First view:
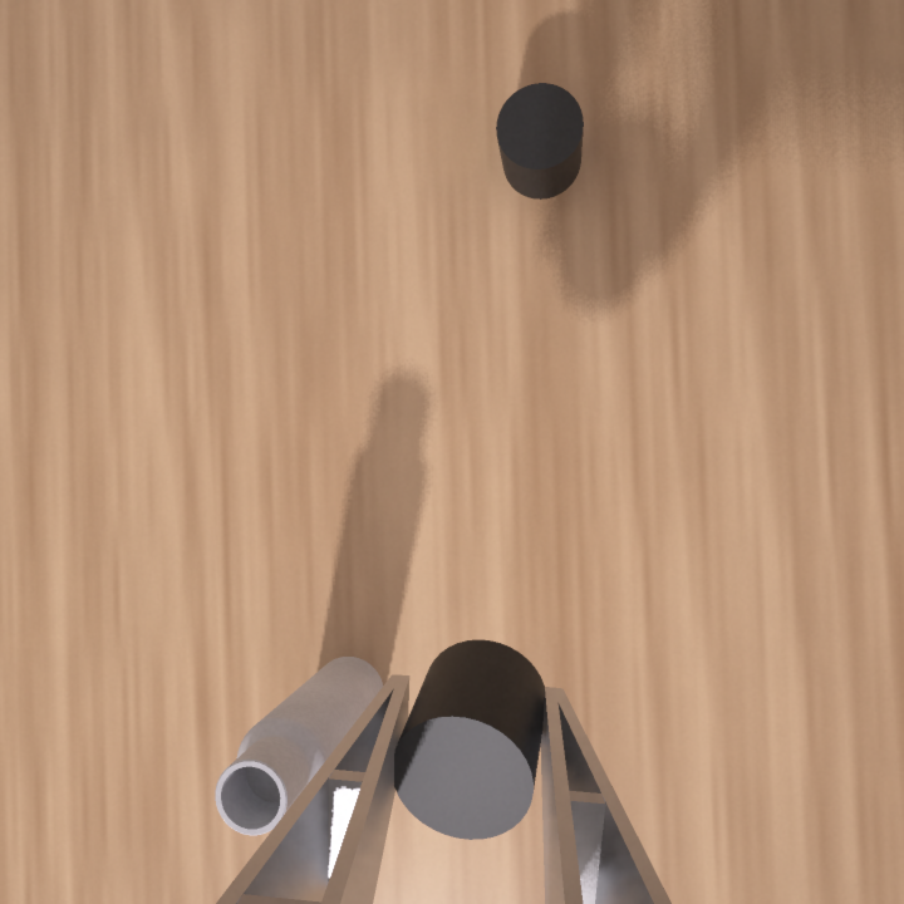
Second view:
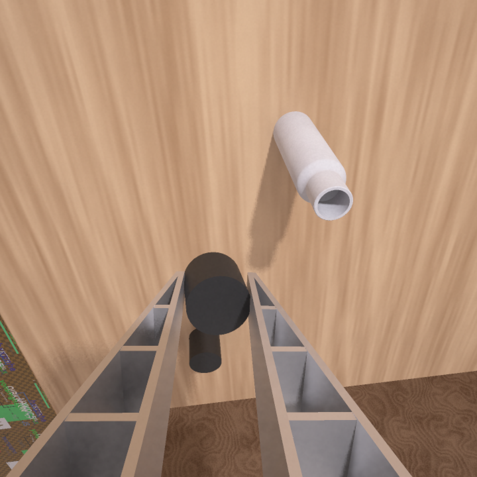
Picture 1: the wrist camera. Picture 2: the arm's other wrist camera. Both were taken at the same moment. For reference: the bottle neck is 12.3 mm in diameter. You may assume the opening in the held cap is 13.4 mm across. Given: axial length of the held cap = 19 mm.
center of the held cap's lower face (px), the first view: (485, 693)
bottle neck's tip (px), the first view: (250, 797)
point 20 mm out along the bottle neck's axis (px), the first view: (192, 859)
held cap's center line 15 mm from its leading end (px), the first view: (466, 760)
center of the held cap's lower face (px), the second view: (212, 278)
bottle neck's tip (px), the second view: (333, 204)
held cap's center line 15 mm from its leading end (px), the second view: (217, 300)
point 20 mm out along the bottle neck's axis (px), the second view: (355, 243)
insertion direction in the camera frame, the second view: [-0.10, -0.59, 0.80]
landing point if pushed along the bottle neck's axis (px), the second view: (211, 265)
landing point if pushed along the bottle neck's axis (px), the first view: (489, 681)
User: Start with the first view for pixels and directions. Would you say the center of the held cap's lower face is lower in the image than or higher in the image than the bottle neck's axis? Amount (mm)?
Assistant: higher, 20.3 mm
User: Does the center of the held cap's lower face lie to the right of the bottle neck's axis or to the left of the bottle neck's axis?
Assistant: right
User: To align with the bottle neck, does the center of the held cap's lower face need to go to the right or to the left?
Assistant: left
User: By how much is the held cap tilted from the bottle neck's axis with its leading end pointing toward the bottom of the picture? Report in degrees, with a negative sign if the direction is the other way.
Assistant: -17.2
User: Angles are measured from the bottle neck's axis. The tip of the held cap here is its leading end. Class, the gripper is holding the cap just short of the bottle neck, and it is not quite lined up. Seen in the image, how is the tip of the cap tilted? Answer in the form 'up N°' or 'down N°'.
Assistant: up 17.2°
